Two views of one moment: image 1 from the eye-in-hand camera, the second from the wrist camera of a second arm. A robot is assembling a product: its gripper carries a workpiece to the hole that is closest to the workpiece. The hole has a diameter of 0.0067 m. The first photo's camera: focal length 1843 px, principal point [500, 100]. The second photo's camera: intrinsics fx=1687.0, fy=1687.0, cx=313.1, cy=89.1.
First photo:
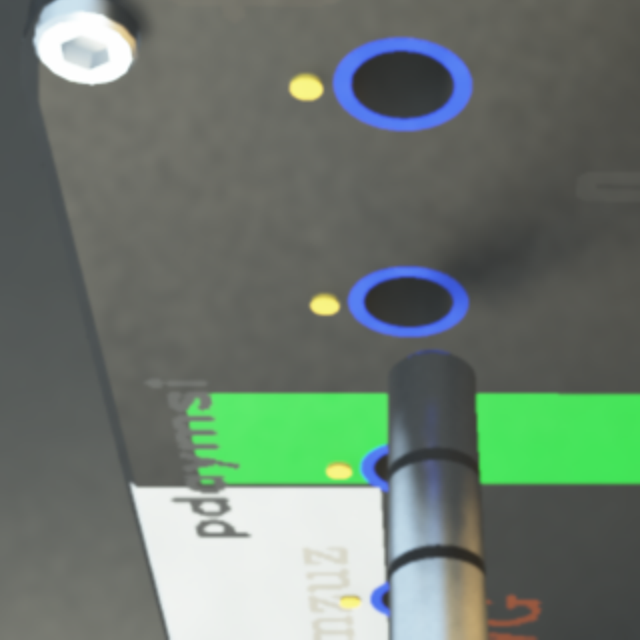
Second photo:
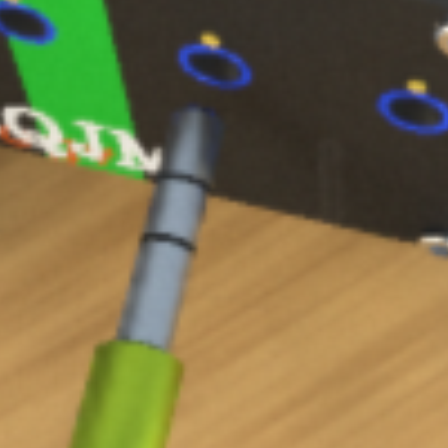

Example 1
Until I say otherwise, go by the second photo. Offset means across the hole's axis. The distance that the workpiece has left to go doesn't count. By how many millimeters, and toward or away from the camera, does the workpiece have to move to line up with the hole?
1.7 mm toward the camera.
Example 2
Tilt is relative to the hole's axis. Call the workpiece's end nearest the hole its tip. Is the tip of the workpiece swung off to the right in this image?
No.
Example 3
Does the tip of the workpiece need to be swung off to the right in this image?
Yes.
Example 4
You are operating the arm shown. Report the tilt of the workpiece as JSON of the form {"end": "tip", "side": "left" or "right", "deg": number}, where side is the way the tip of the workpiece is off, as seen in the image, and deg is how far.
{"end": "tip", "side": "left", "deg": 5}
